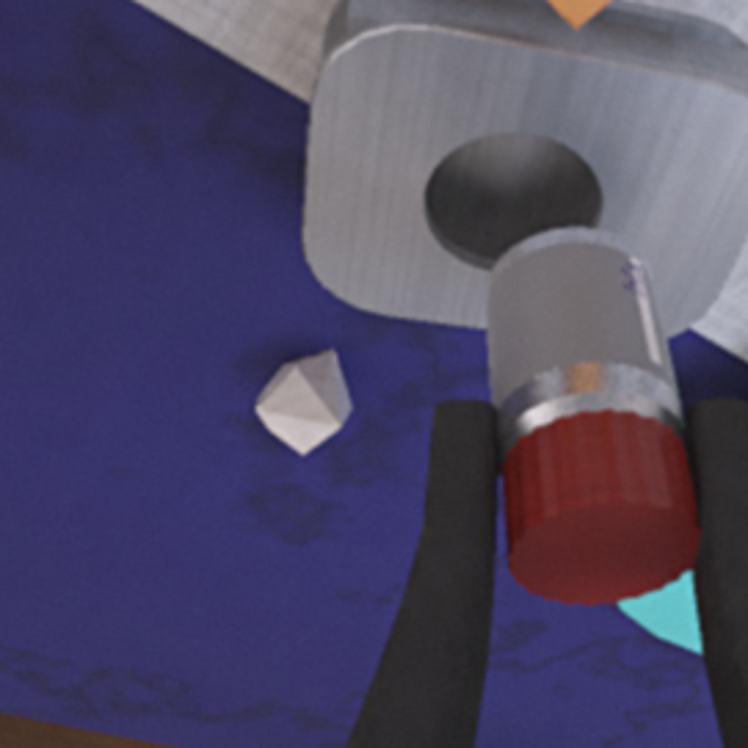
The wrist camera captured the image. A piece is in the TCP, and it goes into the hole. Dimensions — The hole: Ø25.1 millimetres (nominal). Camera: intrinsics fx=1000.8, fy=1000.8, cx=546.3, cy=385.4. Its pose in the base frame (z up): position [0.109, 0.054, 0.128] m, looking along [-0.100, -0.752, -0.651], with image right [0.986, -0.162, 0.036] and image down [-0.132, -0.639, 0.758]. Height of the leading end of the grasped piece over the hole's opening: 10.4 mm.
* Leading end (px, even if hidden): (567, 282)
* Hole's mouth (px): (513, 207)
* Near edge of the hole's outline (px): (508, 132)
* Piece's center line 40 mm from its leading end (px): (602, 531)
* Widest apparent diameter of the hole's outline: 179 px
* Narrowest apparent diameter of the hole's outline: 141 px
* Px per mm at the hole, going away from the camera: 5.6
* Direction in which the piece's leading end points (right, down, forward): [-0.08, -0.76, 0.65]
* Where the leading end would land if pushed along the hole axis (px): (563, 232)
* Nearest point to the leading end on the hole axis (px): (514, 257)
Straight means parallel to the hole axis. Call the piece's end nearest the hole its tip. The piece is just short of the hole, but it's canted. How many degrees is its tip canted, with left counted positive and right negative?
+3°
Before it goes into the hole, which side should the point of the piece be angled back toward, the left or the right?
It should be angled back toward the right.
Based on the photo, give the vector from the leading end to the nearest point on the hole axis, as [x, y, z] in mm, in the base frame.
[-6.3, 5.8, 0.0]
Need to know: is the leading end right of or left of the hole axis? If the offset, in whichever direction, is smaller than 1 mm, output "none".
Right
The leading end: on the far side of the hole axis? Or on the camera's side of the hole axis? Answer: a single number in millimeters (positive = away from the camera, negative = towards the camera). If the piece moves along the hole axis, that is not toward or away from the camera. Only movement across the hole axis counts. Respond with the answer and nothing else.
5
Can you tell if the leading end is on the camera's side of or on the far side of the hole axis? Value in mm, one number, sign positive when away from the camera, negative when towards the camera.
5
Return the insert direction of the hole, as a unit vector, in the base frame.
[0.00, 0.00, -1.00]
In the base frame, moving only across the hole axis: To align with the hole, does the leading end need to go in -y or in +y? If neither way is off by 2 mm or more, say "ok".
+y
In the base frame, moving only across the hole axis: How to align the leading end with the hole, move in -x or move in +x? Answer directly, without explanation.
-x
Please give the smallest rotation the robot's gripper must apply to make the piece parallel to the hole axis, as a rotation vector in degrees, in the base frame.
[-1, -3, 0]
